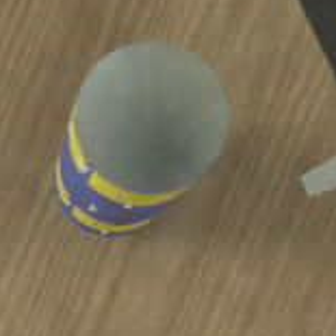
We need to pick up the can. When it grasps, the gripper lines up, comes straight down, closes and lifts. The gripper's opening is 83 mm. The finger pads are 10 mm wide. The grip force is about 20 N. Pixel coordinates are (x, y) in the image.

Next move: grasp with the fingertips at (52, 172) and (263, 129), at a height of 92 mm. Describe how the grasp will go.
It's held firmly, and lifts cleanly.
